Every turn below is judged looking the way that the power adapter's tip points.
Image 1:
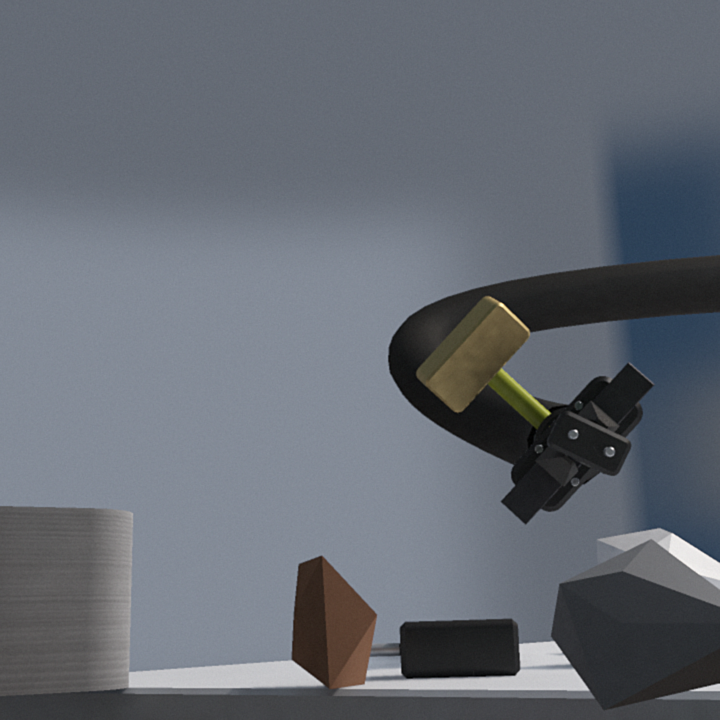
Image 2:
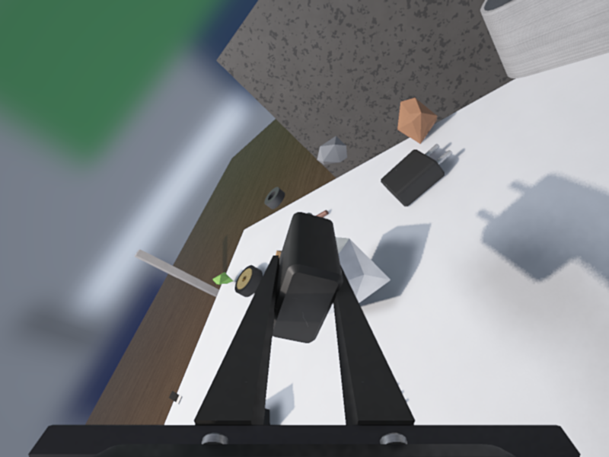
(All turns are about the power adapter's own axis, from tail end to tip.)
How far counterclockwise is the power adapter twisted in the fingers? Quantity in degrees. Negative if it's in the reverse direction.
-16
